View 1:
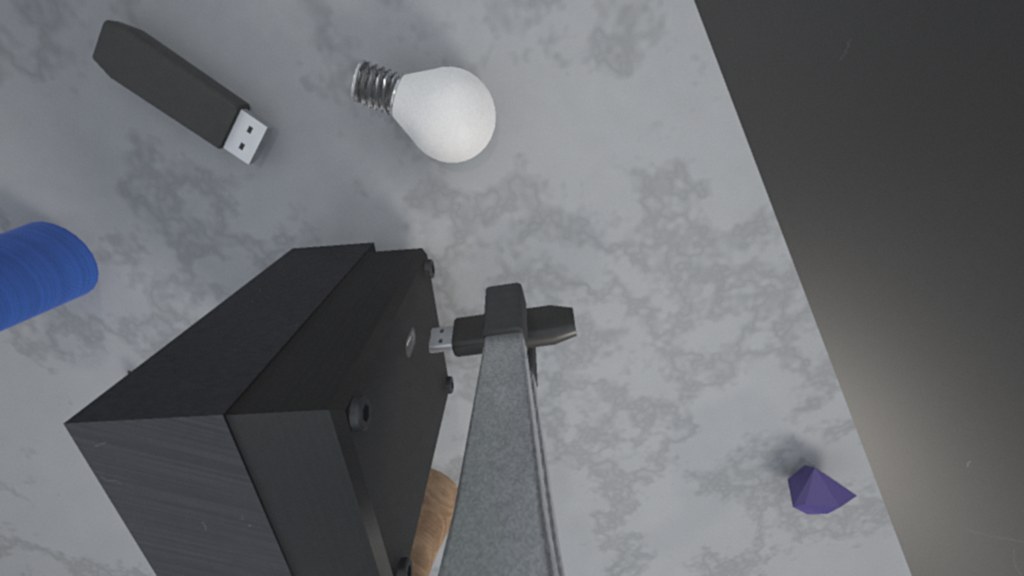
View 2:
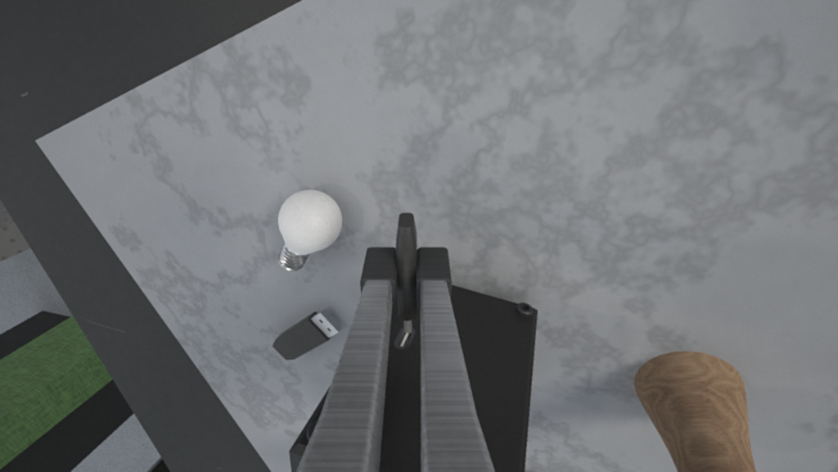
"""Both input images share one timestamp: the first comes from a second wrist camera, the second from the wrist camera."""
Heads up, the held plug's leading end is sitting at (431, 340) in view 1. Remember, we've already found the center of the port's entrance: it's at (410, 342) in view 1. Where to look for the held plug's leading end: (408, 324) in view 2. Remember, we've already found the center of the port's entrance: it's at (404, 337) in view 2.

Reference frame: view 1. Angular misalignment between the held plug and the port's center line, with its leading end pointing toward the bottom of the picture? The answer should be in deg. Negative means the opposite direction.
4

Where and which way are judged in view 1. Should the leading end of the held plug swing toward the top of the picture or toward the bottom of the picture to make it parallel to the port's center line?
up

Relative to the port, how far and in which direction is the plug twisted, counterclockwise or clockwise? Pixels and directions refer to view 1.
It's twisted 18° counterclockwise.

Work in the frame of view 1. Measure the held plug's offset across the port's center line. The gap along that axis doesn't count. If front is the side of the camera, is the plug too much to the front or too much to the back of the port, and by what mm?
Too much to the back, 0.9 mm.

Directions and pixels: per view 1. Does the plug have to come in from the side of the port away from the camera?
Yes

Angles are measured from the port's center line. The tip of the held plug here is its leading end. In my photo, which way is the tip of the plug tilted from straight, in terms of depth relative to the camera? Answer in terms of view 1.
Away from the camera

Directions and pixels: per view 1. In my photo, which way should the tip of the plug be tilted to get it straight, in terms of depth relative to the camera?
Toward the camera
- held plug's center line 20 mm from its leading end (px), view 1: (501, 331)
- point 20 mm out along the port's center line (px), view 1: (482, 337)
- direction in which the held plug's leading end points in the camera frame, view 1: [-0.98, 0.14, 0.13]
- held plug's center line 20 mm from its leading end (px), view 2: (407, 276)
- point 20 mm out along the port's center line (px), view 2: (410, 291)
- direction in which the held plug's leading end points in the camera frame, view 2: [0.00, 0.85, 0.52]
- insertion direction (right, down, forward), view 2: [-0.11, 0.85, 0.52]
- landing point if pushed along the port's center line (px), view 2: (406, 336)
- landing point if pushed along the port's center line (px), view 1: (411, 341)

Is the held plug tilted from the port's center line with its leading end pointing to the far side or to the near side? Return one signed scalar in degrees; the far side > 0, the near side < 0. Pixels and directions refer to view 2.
1
